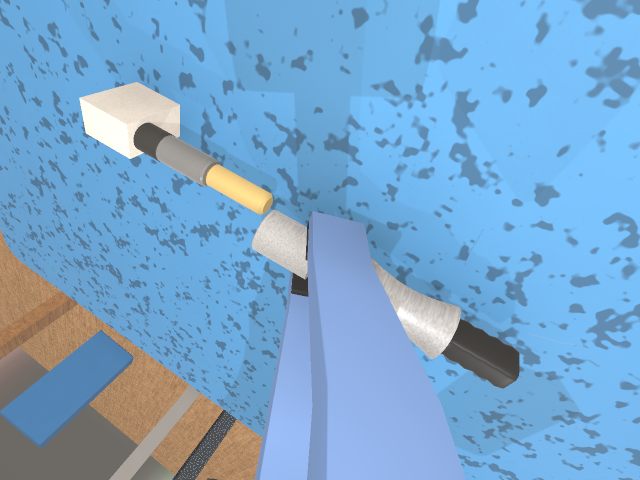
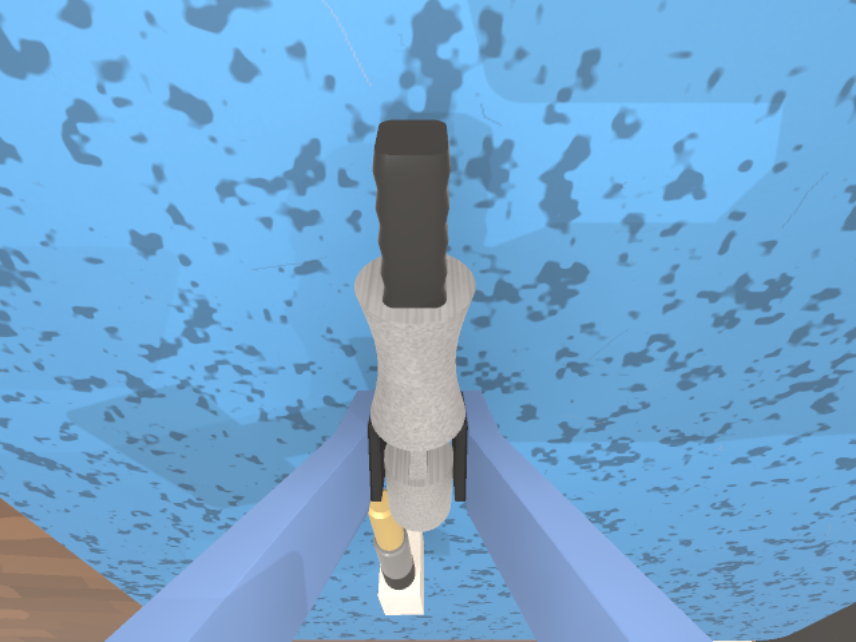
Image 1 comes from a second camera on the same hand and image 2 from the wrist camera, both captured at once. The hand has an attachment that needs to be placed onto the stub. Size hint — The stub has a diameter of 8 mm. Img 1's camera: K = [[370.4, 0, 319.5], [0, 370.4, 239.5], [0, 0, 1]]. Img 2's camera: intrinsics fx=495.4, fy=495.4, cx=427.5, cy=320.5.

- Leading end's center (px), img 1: (263, 229)
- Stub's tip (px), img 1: (267, 205)
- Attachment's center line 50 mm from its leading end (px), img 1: (391, 302)
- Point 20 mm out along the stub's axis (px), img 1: (319, 234)
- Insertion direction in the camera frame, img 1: [-0.86, -0.49, 0.17]
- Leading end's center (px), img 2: (419, 501)
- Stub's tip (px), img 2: (381, 501)
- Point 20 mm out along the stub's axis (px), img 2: (370, 462)
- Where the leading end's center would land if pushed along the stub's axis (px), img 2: (420, 503)
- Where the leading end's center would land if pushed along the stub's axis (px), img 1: (262, 228)
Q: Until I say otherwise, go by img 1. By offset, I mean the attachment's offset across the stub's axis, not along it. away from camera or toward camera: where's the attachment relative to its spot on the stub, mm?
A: away from camera, 6.5 mm
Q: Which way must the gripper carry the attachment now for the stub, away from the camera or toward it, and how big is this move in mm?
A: Toward the camera, 6.5 mm.
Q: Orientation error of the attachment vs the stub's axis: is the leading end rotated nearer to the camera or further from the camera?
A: Nearer
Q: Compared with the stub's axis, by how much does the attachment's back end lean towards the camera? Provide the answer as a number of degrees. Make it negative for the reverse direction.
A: -4
